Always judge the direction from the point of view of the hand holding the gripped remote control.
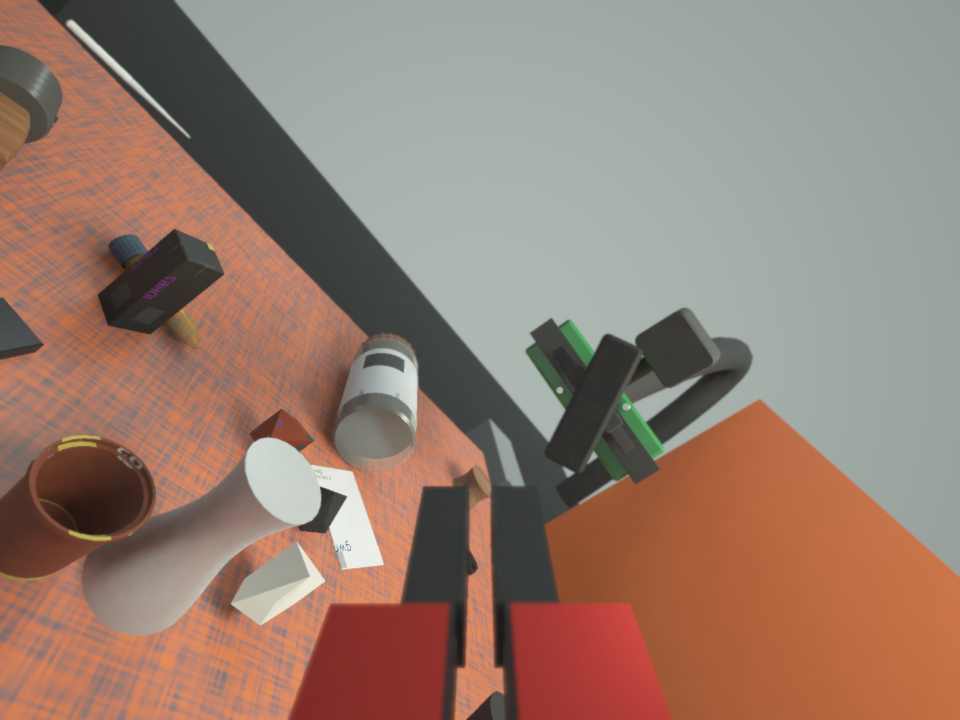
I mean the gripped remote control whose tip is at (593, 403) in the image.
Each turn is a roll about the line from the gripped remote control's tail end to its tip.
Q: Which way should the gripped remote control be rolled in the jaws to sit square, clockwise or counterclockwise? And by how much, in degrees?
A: Counterclockwise, 29°
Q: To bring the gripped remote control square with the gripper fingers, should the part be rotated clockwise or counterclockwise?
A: Counterclockwise
